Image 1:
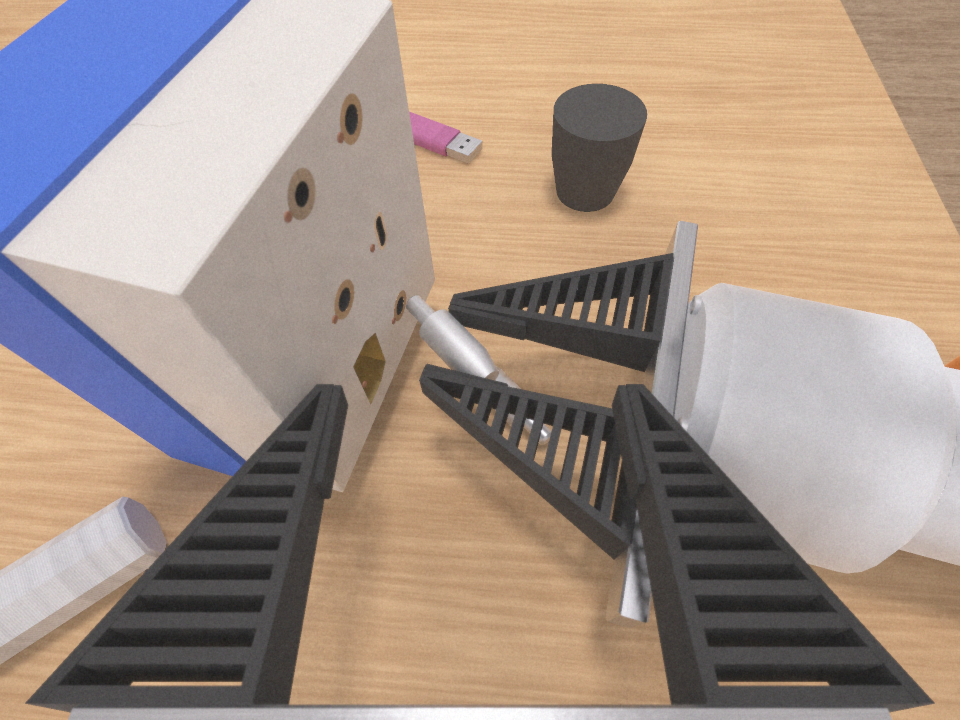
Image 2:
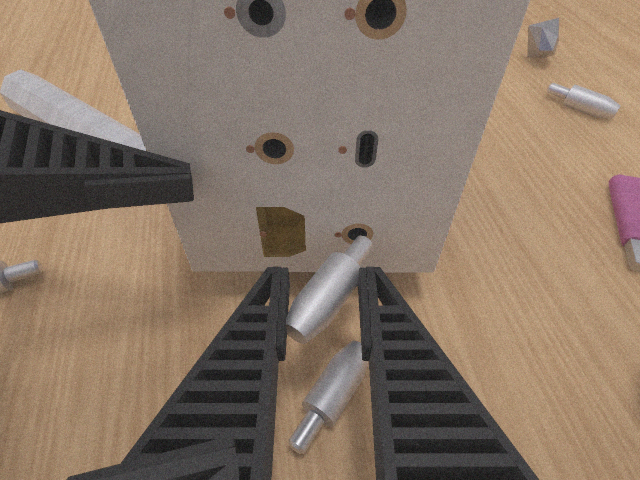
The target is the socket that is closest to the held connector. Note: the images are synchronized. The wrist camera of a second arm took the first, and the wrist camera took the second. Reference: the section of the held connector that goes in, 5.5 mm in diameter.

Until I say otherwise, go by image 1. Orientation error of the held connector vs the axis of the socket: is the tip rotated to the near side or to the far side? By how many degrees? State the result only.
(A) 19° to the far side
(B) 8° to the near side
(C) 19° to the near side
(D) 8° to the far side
A
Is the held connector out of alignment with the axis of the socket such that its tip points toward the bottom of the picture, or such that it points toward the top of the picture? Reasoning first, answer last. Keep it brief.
Tip at (411, 301)
30 mm back along its center line: (476, 367)
If it were straight, that would be at (509, 323)
The difference has a component of 49.4 px toward the bottom of the picture
At about 3.56 px/mm, that's 49.4 / 3.56 = 13.9 mm
Its back end leans asin(13.9 / 30) = 28° that way, so its tip points toward the top of the picture
Final answer: up
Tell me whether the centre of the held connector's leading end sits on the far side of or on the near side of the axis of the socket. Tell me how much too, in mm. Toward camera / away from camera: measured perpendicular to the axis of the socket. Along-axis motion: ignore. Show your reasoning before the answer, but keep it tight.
Image 1: tip at (411, 301), socket at (400, 305)
Image 2: tip at (365, 241), socket at (357, 234)
Let g be the gap along the axis, d the offset away from image 1's camera, and s the offset downward in image 1
s ≈ -2.1 mm
In image 1 it looks 3.1 mm out along the axis: 0.94 g + 0.33 d = 3.1
In image 2 it looks 2.3 mm across the axis (right is positive): 0.46 d - 0.89 s = 2.3
Solving: g = 3.0 mm, d = 0.9 mm
Final answer: 0.9 mm to the far side
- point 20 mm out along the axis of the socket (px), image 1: (464, 320)
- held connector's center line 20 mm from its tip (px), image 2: (328, 290)
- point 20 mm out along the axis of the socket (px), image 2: (361, 291)
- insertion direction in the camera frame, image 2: [0.00, -0.77, 0.63]
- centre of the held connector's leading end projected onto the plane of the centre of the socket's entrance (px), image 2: (365, 233)
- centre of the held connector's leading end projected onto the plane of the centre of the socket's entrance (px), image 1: (402, 298)
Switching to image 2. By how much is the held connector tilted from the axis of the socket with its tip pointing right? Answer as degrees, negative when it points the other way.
33
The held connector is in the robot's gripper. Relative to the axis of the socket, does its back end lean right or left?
left
